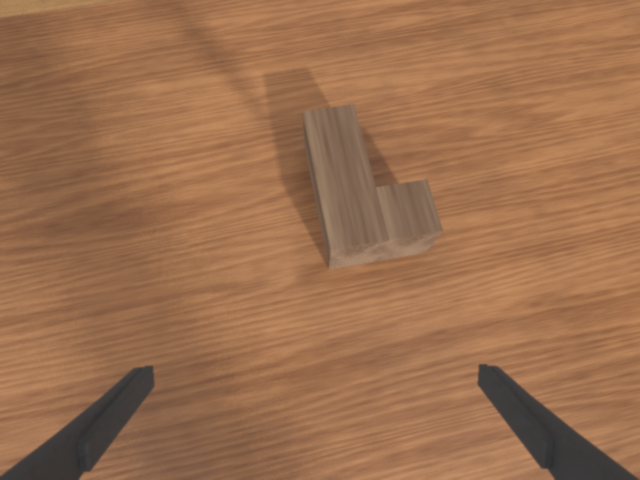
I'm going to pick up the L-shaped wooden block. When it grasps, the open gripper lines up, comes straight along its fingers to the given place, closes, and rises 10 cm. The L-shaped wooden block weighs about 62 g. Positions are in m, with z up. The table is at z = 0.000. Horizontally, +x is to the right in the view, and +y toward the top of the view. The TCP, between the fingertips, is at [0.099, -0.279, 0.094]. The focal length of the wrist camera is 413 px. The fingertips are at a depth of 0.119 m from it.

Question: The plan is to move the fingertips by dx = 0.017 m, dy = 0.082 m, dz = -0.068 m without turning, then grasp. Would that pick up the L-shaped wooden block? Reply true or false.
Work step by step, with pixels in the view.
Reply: Open fingertips: [260, 213] and [441, 213]
Their height above the table: 0.027 m
Way in: clear.
The fingers overlap it by 0.009 m from their tips.
Width at the pads: 0.055 m
Once gripped, the pads press on it head-on.
Weight: about 62 g
Center of mass: [356, 195]
The pads can hold that.
Answer: true
